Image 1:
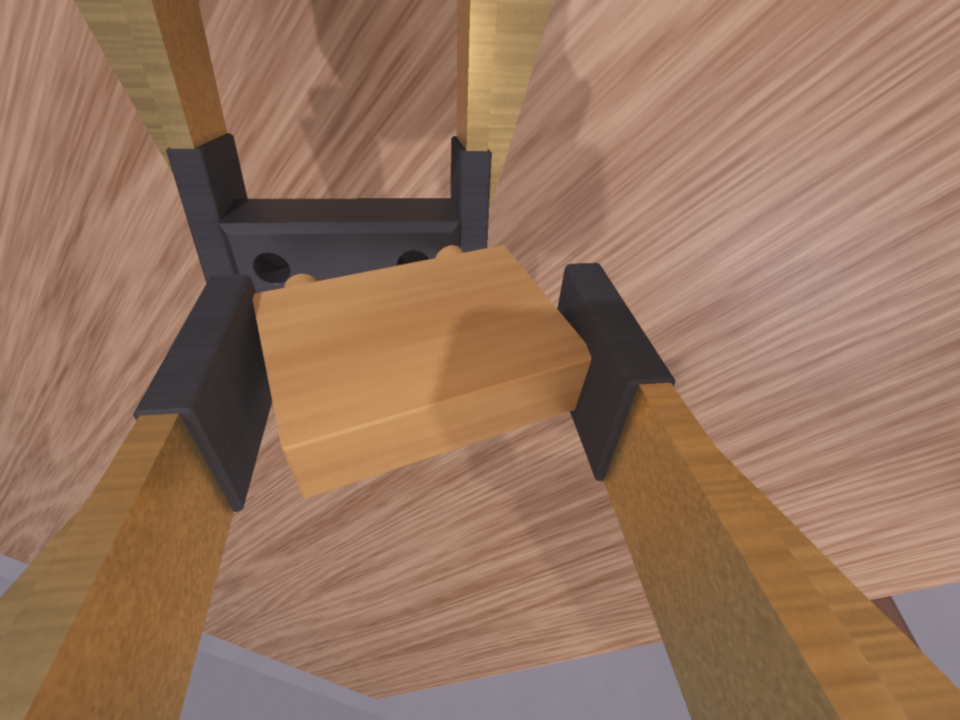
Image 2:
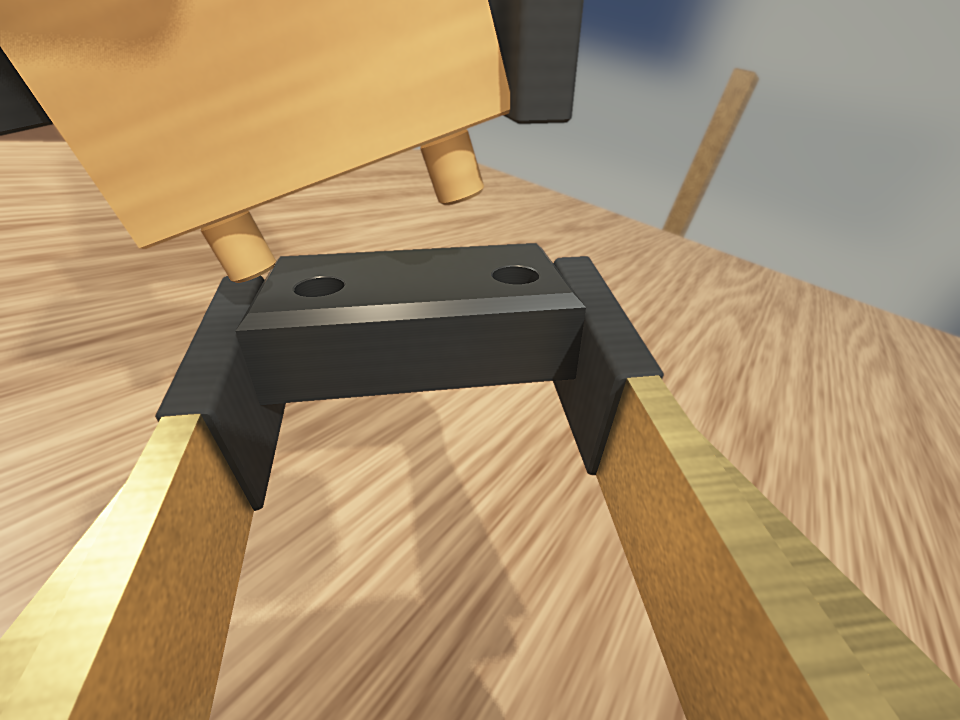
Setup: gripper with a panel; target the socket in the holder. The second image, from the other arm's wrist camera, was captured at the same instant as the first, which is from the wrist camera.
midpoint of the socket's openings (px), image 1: [343, 267]
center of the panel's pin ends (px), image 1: [378, 271]
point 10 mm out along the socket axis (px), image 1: [340, 289]
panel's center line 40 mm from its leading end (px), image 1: [442, 401]
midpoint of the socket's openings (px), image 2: [419, 280]
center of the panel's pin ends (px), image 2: [358, 236]
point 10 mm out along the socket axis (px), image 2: [415, 221]
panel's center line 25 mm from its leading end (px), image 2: [273, 46]
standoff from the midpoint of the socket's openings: 9.3 mm
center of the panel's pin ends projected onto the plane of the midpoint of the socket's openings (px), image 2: [366, 293]
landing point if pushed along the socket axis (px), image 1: [379, 251]
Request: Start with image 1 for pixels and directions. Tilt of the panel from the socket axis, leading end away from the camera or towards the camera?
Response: towards
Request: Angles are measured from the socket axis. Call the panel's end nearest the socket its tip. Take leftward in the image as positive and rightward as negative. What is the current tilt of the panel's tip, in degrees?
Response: 18°
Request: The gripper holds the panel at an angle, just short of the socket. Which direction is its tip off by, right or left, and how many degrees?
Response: Left, 18 degrees
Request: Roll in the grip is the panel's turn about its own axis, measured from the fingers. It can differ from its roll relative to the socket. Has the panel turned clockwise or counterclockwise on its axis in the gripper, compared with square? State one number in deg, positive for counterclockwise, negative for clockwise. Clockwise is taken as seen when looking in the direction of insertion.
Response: -1
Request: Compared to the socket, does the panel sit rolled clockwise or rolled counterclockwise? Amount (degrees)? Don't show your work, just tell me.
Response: counterclockwise, 1°
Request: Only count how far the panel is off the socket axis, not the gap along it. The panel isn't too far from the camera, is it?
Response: No, it isn't.
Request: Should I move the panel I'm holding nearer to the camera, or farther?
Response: I should move it farther.
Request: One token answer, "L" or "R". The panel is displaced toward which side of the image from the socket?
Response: R
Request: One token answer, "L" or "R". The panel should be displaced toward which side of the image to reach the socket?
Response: L
